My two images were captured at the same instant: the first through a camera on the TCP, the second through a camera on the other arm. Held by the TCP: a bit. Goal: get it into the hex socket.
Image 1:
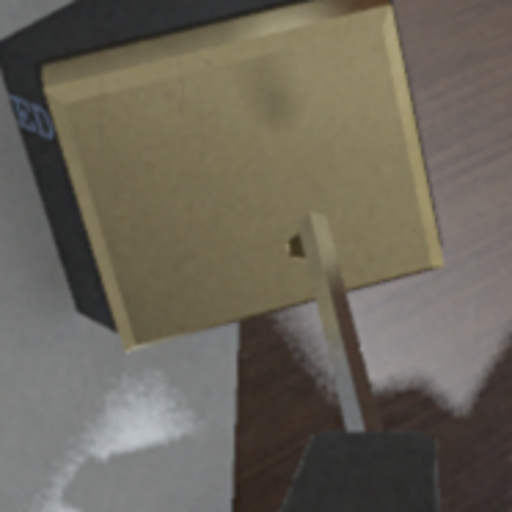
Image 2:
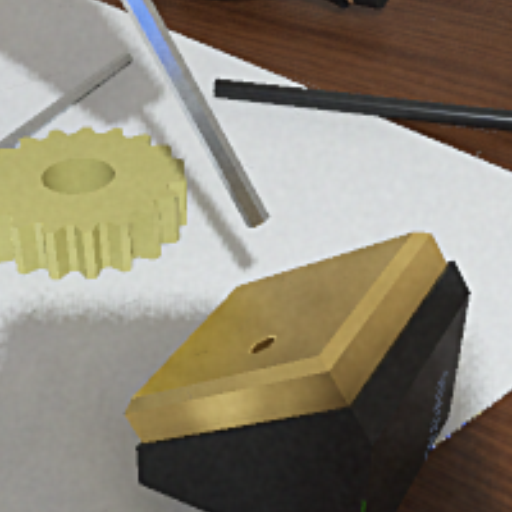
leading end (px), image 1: (313, 224)
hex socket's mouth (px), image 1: (305, 246)
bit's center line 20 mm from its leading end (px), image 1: (343, 343)
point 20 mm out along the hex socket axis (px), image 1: (338, 363)
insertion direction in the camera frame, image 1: [-0.27, -0.44, 0.85]
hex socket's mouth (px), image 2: (262, 344)
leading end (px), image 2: (259, 223)
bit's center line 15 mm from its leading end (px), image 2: (198, 112)
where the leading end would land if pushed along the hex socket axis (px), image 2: (303, 301)
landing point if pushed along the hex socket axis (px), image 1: (295, 163)
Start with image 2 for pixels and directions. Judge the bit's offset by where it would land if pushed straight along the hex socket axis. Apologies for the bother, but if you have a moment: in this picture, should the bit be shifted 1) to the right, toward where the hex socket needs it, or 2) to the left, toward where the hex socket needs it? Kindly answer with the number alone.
2
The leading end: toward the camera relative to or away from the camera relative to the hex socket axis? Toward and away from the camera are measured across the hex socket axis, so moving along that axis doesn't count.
away
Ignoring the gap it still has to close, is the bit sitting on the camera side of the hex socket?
No
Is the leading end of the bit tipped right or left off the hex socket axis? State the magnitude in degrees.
0.6 degrees left
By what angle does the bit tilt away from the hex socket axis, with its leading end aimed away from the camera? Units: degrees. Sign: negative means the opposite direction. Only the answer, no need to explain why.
-2.4
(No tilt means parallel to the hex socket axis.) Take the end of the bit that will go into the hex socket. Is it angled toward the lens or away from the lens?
Toward the lens
